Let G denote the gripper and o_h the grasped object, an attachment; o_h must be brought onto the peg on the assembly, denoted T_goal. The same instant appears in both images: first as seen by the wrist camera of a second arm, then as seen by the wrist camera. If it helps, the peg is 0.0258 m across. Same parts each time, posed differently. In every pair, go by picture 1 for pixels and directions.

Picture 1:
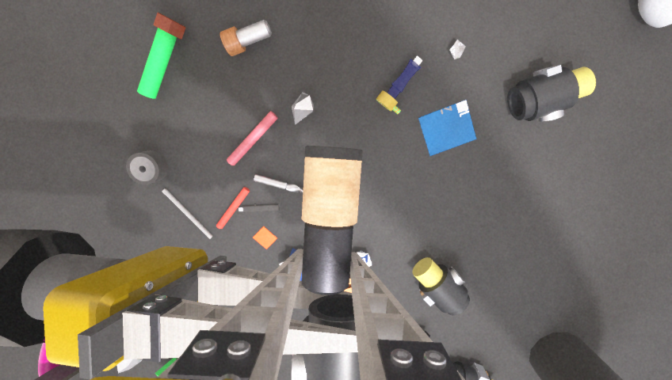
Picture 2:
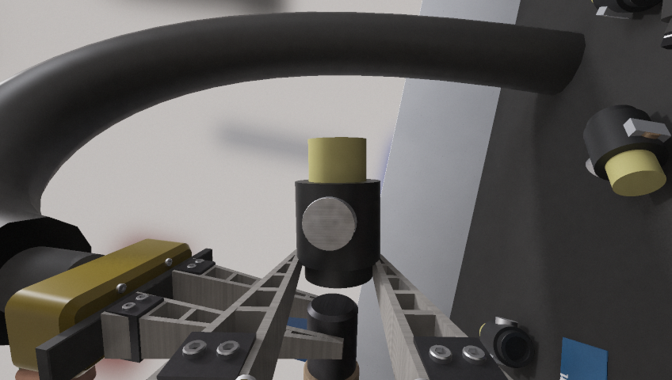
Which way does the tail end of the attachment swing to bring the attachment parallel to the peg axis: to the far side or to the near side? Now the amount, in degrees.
Far side, 2°
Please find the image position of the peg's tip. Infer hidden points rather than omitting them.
[325, 286]
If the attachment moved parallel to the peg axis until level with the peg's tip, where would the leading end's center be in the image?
[342, 286]

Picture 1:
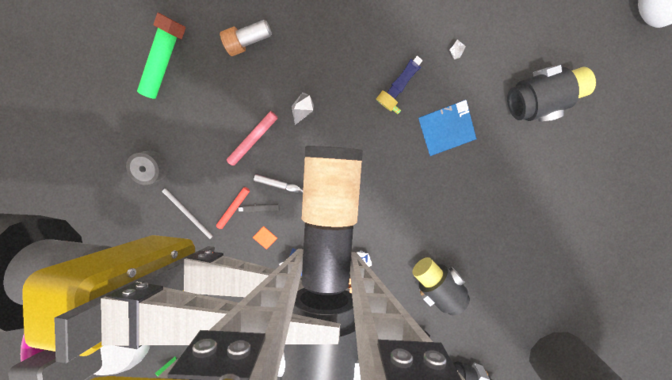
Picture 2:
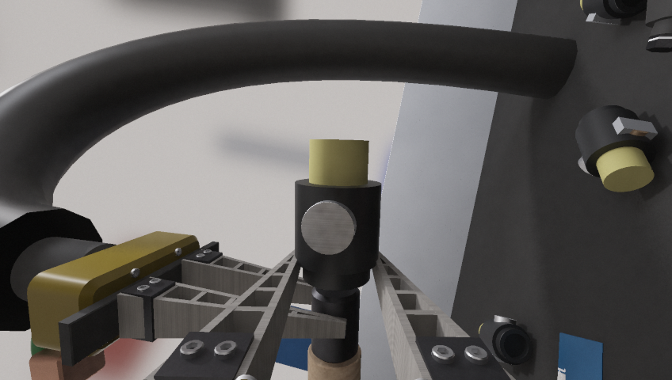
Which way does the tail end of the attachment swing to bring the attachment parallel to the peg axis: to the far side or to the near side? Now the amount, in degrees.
0°
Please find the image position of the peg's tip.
[325, 286]
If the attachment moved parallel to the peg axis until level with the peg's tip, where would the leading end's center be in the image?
[325, 286]
